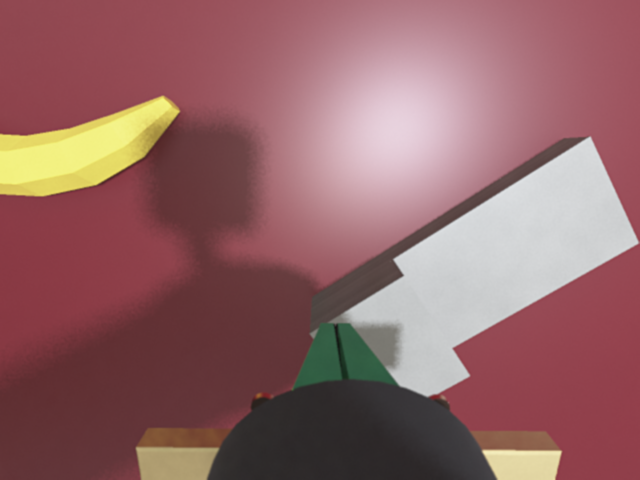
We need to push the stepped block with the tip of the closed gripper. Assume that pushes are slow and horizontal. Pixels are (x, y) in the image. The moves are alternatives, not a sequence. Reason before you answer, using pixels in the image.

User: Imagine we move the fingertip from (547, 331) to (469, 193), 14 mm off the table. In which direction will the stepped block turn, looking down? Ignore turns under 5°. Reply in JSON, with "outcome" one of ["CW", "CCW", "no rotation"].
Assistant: Center of mass: (441, 292)
Looking along the push, its line passes 34 mm right of the center of mass.
Pushing on the right turns it counterclockwise.
Answer: {"outcome": "CCW"}

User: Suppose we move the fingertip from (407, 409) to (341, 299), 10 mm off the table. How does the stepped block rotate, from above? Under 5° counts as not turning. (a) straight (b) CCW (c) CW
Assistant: Center of mass: (441, 292)
Looking along the push, its line passes 44 mm left of the center of mass.
Pushing on the left turns it clockwise.
Answer: c

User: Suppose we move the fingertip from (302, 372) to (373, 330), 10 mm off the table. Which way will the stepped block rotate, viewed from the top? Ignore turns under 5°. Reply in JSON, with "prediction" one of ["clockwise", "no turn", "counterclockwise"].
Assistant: Center of mass: (441, 292)
Looking along the push, its line passes 1 mm right of the center of mass.
That leaves almost no lever to turn it.
Answer: {"prediction": "no turn"}

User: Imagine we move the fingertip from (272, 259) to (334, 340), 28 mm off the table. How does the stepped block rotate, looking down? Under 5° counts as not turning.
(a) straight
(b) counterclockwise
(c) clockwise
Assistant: Center of mass: (441, 292)
Looking along the push, its line passes 53 mm right of the center of mass.
Pushing on the right turns it counterclockwise.
Answer: b

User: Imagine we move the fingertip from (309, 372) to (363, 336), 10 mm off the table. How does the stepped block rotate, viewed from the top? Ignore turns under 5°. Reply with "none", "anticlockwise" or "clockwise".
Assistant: Center of mass: (441, 292)
Looking along the push, its line passes 1 mm left of the center of mass.
That leaves almost no lever to turn it.
Answer: none

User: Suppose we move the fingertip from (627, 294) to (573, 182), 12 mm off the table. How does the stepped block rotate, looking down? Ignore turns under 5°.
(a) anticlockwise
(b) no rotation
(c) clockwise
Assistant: Center of mass: (441, 292)
Looking along the push, its line passes 75 mm right of the center of mass.
Pushing on the right turns it counterclockwise.
Answer: a
